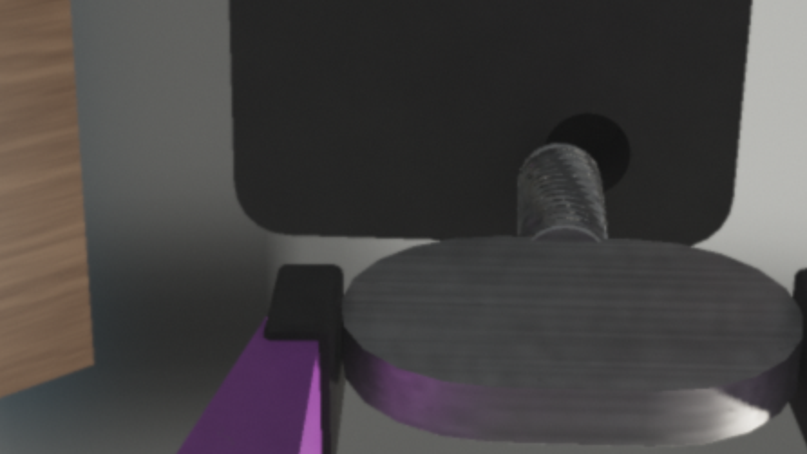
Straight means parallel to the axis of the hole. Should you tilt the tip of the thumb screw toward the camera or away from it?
away

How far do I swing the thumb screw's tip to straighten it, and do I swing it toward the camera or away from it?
4°, away from the camera

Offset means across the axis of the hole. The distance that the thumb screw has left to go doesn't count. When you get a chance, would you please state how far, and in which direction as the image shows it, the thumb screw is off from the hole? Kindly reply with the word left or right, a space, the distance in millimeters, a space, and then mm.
left 4 mm

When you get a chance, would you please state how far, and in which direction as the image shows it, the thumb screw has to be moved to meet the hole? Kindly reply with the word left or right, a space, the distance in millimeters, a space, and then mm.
right 4 mm

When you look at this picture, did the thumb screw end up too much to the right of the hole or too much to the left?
left

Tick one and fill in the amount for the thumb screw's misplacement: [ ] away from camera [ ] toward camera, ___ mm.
Away from camera, 2 mm
